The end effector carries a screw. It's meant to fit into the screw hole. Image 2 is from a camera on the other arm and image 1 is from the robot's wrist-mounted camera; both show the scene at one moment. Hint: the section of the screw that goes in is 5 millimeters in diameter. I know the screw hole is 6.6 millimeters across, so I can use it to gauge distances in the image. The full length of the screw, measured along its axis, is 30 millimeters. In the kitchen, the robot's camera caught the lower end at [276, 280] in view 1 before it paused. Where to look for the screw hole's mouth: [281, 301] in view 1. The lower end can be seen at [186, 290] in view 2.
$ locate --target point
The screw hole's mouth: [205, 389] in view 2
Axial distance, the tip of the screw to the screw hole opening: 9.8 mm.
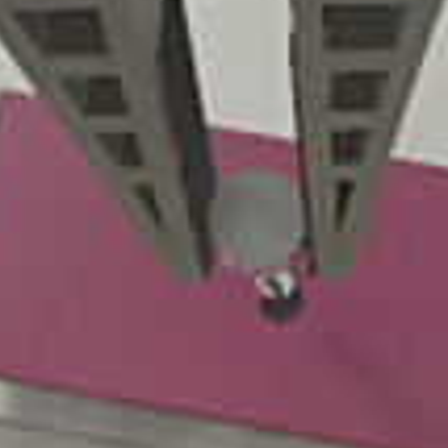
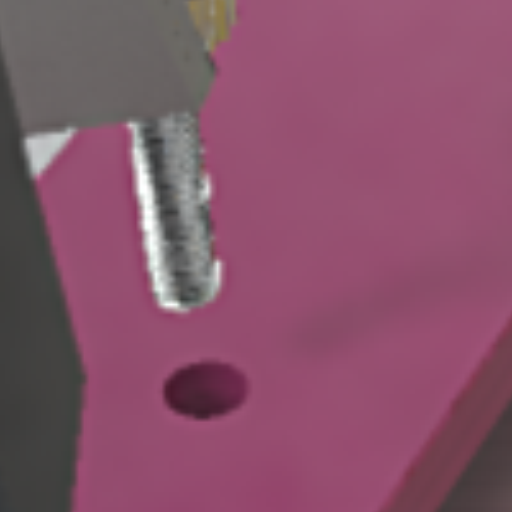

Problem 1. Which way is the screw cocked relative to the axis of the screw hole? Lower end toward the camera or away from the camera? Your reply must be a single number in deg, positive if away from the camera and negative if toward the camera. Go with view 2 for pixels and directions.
0

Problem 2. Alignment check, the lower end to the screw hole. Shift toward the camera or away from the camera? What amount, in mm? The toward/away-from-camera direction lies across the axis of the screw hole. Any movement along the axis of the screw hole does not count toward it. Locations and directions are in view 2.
0.2 mm toward

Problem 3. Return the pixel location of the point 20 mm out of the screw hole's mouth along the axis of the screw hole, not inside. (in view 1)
[270, 266]

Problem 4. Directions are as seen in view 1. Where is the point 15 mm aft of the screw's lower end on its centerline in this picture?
[267, 251]

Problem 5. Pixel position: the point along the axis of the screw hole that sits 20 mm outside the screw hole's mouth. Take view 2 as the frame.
[180, 183]

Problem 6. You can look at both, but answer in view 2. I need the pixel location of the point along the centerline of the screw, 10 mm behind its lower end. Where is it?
[172, 184]

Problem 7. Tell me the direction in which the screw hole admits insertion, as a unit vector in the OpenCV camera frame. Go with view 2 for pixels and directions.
[0.00, 0.71, 0.71]

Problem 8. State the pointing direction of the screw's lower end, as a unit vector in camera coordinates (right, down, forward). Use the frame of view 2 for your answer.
[0.00, 0.71, 0.71]

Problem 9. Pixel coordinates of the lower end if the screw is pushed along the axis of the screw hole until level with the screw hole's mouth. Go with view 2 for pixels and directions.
[198, 389]

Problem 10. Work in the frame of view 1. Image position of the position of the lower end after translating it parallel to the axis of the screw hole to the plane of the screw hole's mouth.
[281, 297]
